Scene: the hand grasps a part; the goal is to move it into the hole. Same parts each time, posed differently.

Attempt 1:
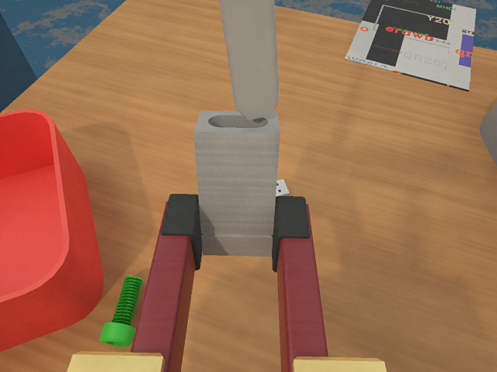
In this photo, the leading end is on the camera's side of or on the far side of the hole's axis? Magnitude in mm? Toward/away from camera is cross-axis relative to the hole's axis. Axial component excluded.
0.2 mm to the camera's side
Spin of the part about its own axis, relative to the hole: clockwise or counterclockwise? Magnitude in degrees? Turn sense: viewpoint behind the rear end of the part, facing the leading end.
12° counterclockwise
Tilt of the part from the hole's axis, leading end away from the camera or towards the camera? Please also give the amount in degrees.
8° away
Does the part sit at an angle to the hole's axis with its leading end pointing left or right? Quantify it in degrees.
7° right
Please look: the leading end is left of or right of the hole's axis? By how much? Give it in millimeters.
5.8 mm right
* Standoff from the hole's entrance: 1.9 mm

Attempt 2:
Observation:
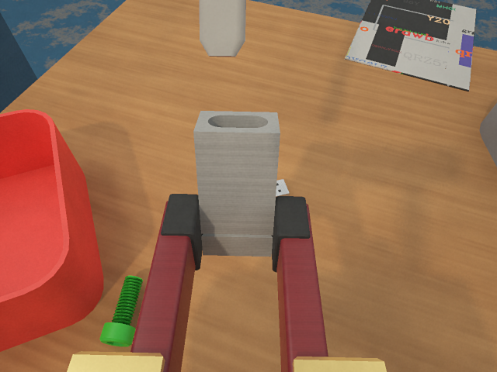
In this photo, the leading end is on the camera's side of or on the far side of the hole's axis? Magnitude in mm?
5.9 mm to the far side
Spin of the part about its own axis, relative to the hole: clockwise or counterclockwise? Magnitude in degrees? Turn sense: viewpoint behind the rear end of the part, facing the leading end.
11° clockwise
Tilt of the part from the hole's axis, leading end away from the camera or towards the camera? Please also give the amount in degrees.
18° towards
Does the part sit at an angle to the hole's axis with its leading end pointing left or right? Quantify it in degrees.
2° left
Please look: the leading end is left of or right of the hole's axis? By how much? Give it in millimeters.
4.2 mm left
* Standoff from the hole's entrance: 16.5 mm

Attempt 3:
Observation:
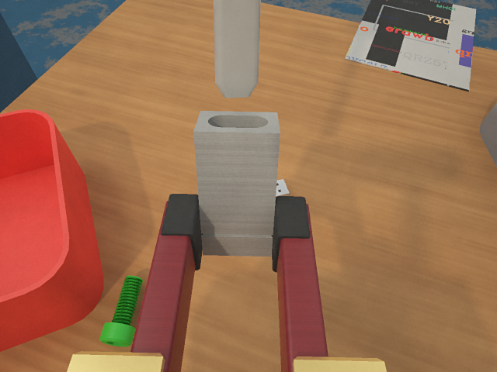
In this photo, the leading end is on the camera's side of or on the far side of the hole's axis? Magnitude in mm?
6.0 mm to the far side
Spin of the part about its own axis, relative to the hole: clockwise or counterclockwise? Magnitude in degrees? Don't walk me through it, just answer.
16° counterclockwise
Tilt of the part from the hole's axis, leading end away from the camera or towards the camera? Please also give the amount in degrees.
9° towards
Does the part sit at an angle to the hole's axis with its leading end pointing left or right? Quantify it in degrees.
1° left
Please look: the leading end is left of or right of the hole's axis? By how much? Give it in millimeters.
0.3 mm left
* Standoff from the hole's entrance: 5.1 mm

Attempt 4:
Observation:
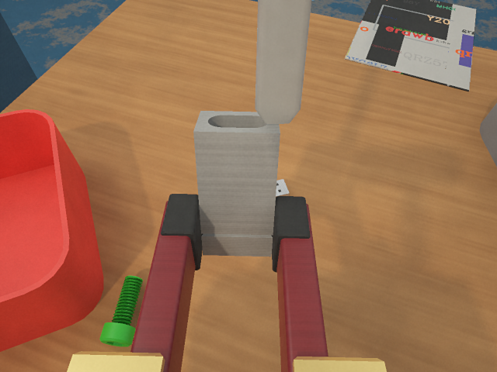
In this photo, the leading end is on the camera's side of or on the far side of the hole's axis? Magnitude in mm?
0.8 mm to the camera's side
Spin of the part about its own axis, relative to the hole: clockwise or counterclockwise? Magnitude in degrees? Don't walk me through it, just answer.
4° counterclockwise
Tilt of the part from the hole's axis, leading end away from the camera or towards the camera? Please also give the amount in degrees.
0°
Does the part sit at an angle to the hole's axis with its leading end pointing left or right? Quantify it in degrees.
0°
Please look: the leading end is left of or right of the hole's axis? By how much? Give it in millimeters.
11.1 mm right
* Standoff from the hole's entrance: 0.5 mm

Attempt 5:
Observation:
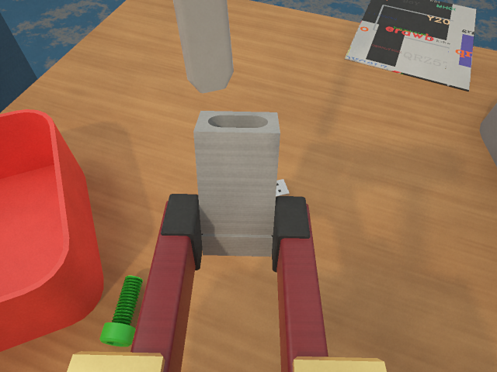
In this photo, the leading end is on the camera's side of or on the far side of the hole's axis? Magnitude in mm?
0.7 mm to the far side
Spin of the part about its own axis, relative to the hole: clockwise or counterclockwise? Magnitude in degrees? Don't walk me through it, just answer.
21° counterclockwise
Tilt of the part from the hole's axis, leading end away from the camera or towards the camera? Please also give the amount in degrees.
5° away
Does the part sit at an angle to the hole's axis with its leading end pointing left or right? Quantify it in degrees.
5° right
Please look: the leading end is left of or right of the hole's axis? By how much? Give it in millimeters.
6.8 mm left
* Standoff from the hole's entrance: 9.1 mm

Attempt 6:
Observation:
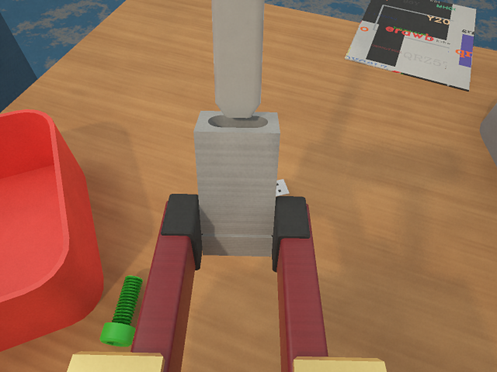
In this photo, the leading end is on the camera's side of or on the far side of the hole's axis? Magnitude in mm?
0.0 mm
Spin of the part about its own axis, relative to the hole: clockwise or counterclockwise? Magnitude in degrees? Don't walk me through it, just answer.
0°
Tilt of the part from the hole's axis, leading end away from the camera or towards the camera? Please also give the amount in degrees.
0°
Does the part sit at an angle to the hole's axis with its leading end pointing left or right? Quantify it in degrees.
0°
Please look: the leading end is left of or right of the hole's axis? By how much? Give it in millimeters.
0.0 mm
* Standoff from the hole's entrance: 1.6 mm

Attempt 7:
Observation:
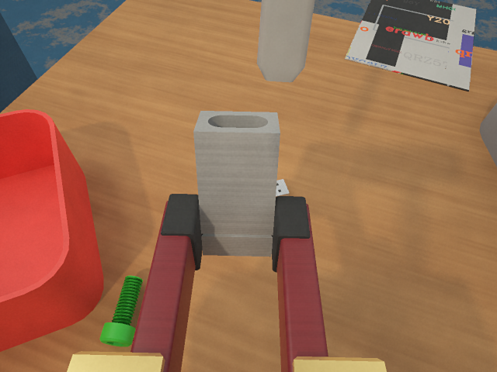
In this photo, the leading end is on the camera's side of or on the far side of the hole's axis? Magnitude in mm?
0.5 mm to the far side
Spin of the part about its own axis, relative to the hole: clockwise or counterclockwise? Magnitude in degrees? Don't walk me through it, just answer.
2° counterclockwise
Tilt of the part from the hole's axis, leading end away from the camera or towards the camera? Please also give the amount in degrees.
0°
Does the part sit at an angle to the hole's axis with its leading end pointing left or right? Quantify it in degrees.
3° left
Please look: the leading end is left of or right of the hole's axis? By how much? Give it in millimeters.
11.0 mm right
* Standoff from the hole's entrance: 11.9 mm

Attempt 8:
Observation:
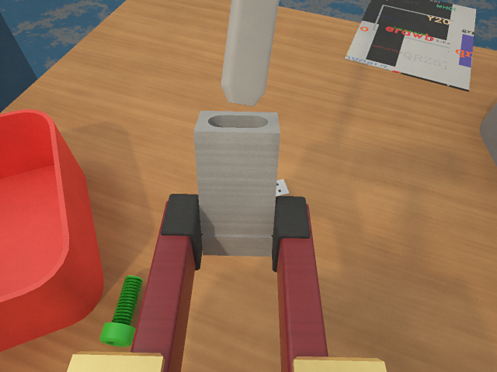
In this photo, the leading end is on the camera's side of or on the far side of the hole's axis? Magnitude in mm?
5.4 mm to the camera's side
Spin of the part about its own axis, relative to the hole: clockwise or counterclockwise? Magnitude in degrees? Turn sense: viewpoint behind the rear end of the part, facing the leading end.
29° counterclockwise
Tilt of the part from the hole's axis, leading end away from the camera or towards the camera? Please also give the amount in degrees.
21° towards
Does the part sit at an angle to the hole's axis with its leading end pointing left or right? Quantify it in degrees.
8° left
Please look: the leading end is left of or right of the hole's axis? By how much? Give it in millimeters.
0.9 mm right
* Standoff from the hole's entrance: 7.0 mm
